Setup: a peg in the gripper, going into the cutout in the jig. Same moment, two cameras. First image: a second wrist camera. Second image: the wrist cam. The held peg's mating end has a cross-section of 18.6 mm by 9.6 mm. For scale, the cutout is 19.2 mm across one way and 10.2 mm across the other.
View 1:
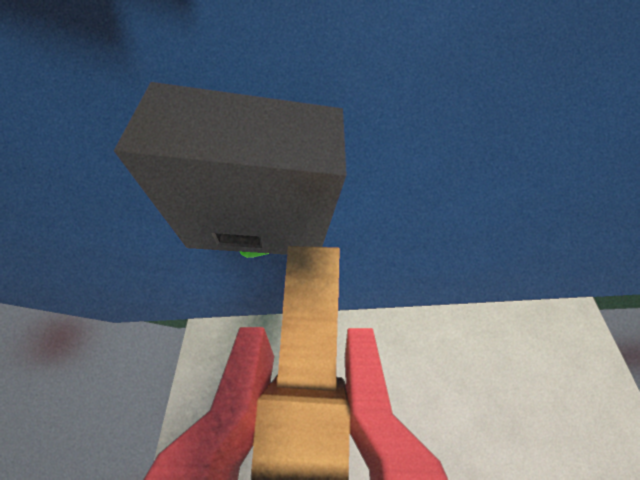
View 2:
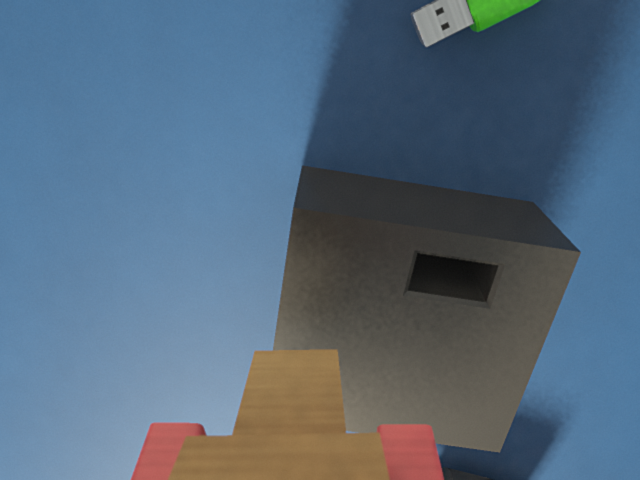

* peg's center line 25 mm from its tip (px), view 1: (310, 318)
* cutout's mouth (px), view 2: (453, 280)
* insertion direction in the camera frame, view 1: [0.01, -0.89, 0.47]

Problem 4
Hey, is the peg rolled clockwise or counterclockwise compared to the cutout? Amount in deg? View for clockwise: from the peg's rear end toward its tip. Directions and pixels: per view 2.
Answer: 9.7° counterclockwise

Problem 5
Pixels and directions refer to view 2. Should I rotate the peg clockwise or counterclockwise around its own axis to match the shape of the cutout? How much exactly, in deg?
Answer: 9.7° clockwise

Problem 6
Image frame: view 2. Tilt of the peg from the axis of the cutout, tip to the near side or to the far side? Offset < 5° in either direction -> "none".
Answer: far side
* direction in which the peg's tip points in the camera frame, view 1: [0.04, -0.97, 0.25]
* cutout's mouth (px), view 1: (238, 241)

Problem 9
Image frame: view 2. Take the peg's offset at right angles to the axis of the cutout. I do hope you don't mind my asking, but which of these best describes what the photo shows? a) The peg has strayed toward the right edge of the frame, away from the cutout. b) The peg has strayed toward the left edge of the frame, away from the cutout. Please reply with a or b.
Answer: b
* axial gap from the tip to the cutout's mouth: 12 mm

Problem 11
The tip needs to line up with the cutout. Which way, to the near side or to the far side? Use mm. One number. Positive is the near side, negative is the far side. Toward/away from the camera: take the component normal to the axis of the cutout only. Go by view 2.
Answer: 11
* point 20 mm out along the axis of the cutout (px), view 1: (230, 282)
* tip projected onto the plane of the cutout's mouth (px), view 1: (314, 221)
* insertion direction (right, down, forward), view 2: [0.03, -0.42, 0.91]
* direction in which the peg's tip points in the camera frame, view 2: [-0.01, -0.20, 0.98]
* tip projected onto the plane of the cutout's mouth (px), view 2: (300, 337)

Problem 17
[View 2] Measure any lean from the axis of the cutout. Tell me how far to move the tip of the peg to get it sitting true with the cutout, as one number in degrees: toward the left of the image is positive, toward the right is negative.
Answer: -4.1°

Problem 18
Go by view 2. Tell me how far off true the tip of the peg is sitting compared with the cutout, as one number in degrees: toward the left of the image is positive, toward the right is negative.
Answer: 4.1°
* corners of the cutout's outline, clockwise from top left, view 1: (214, 234), (258, 237), (260, 247), (219, 244)
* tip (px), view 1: (314, 249)
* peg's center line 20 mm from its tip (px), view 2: (293, 415)
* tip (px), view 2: (296, 369)
